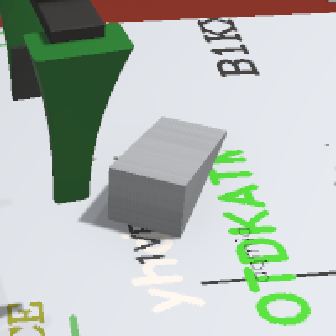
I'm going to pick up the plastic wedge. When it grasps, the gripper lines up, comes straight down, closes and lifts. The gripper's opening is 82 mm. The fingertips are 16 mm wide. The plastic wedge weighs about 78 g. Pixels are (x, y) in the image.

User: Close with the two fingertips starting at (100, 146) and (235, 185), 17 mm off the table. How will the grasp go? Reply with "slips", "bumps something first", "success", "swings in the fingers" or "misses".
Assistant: success
